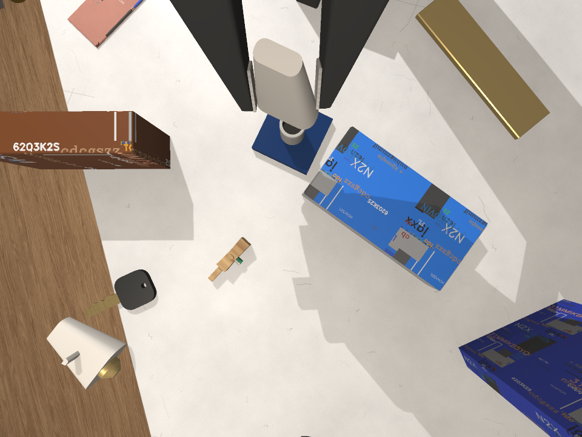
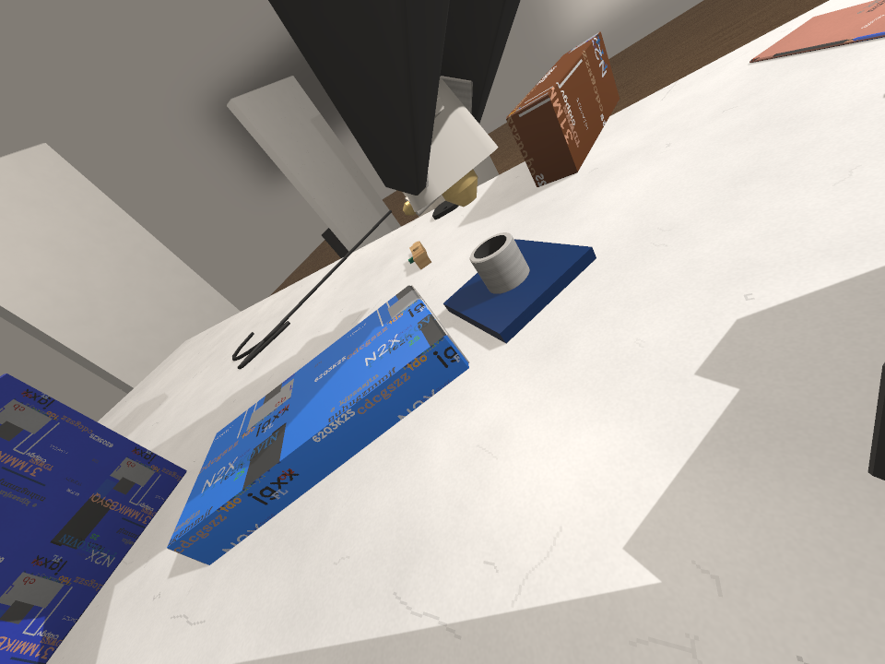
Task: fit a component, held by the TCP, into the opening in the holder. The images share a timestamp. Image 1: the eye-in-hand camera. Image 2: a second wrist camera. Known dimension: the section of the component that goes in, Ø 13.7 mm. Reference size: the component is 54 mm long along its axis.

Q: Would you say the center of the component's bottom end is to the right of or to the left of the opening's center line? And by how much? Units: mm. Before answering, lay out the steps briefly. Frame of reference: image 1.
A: Tip at (288, 111), opening at (292, 124)
Gap along the axis ≈ 17.9 mm
Pushed straight in, it lands at (288, 124)
Its miss has a component of 3.9 px to the left
Scale that way ≈ 1.46 px/mm
Offset = 3.9 / 1.46 = 2.7 mm
=> 2.7 mm left
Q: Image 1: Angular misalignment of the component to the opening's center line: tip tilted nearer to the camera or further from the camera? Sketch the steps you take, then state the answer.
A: If it were straight, the component would be seen about 25° from end-on
It's seen about 20° from end-on
Its top leans 25 - 20 = 5° nearer to the camera, so its tip points further from the camera
=> Further
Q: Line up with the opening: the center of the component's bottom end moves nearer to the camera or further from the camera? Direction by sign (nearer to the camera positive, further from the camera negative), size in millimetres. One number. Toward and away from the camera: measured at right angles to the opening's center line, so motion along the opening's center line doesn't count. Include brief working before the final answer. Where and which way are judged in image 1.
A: Image 1: tip at (288, 111), opening at (292, 124)
Image 2: tip at (469, 202), opening at (489, 246)
Let g be the gap along the axis, d the offset away from image 1's camera, and s the offset to the right in image 1
s ≈ -2.7 mm
In image 1 it looks 6.9 mm out along the axis: 0.38 g + 0.92 d + 0.02 s = 6.9
In image 2 it looks 17.3 mm out along the axis: 0.92 g - 0.25 d - 0.29 s = 17.3
Solving: g = 18.0 mm, d = 0.1 mm
=> +0.1
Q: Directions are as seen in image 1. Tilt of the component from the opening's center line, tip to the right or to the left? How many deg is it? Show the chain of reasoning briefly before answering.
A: Tip at (288, 111)
50 mm back along its center line: (279, 64)
If it were straight, that would be at (287, 50)
The difference has a component of 8.2 px to the left
At about 2.6 px/mm, that's 8.2 / 2.6 = 3.2 mm
Its top leans asin(3.2 / 50) = 4° that way, so its tip points to the right
=> 4 degrees right
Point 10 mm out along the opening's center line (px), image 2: (477, 224)
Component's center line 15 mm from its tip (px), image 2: (445, 164)
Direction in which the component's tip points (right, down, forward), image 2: [0.57, 0.72, 0.38]
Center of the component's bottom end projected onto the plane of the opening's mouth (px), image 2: (492, 242)
